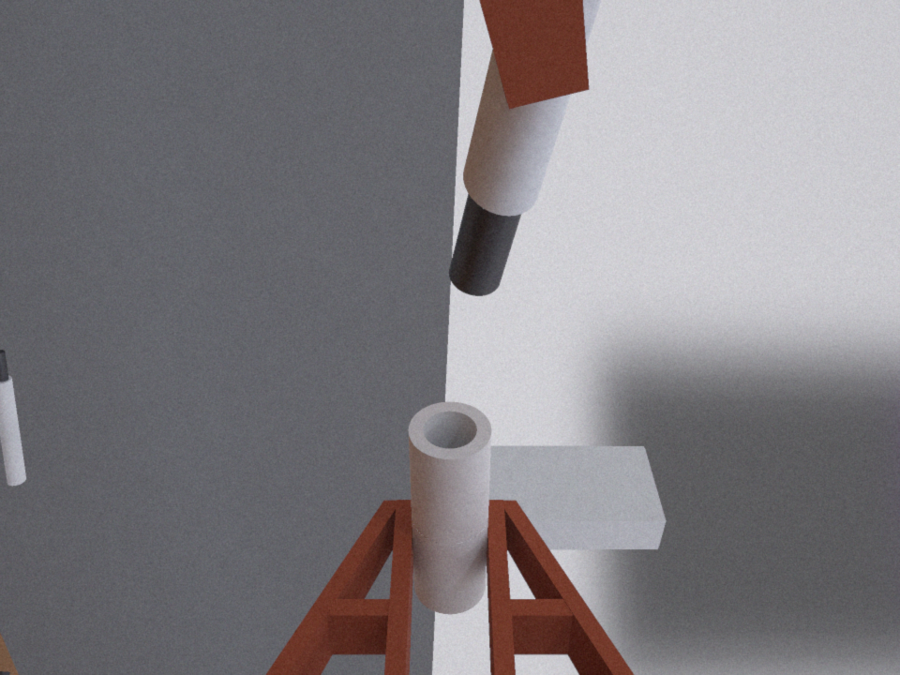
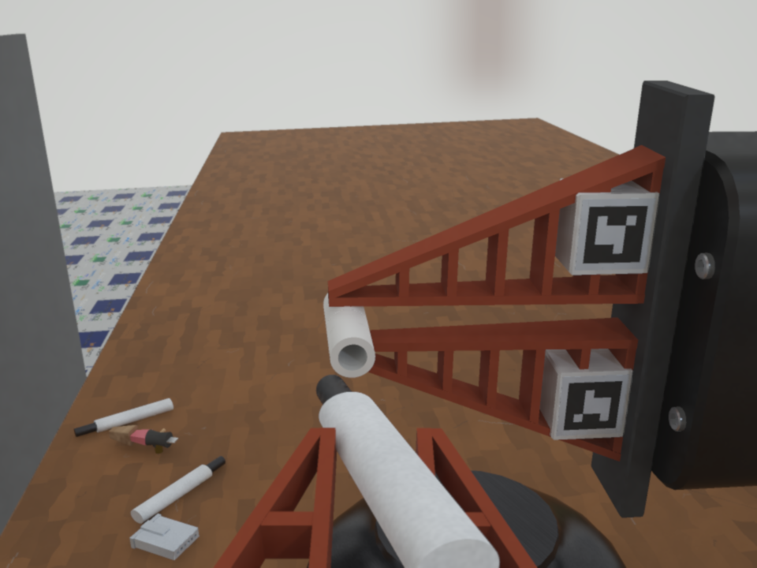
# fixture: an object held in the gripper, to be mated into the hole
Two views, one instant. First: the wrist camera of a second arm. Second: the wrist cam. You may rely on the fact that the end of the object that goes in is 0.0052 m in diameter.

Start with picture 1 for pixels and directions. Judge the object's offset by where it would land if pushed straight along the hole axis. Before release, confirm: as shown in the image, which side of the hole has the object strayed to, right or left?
Right
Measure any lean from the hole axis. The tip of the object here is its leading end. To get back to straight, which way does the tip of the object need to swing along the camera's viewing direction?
Toward the camera
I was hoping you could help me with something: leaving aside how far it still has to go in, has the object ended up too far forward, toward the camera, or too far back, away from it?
back
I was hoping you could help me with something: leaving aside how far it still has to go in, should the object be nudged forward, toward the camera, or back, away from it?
forward
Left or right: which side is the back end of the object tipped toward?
Right
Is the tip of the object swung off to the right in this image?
No.
